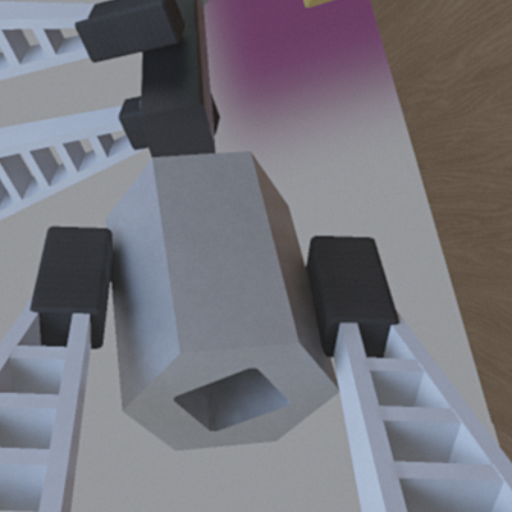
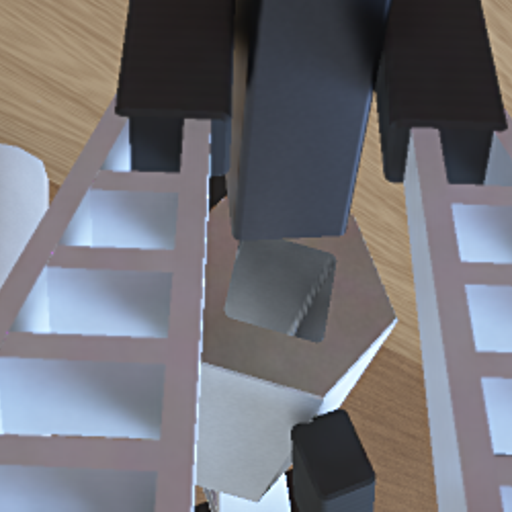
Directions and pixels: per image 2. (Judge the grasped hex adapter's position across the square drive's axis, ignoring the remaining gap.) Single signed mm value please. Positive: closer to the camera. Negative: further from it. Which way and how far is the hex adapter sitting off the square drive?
-3.9
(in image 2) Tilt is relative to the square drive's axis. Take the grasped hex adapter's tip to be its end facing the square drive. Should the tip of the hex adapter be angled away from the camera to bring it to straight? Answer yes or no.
yes
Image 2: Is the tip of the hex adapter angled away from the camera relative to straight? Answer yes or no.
no
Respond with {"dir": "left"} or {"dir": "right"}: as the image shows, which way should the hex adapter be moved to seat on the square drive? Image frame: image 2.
{"dir": "left"}
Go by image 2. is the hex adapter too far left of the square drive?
no
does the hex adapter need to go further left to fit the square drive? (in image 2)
yes
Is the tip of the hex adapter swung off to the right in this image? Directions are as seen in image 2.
Yes.
